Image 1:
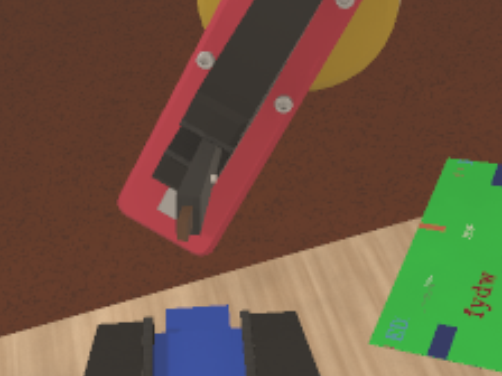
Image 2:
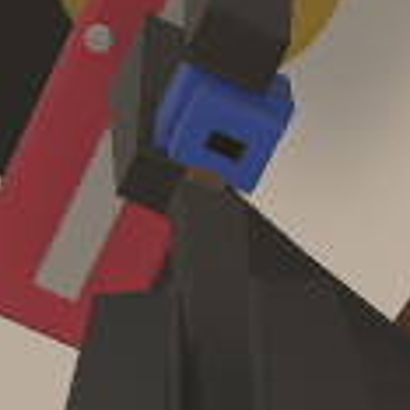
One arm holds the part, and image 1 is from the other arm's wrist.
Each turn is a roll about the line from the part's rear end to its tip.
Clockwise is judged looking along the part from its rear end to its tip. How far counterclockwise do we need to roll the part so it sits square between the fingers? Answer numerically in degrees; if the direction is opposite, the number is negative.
25.9

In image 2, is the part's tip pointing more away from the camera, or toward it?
away

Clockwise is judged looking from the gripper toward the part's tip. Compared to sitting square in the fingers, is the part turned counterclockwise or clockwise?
clockwise

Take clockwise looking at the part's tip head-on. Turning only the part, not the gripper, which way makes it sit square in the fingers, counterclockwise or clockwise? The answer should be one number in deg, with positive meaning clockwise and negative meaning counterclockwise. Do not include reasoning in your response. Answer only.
25.9

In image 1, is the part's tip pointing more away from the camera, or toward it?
toward
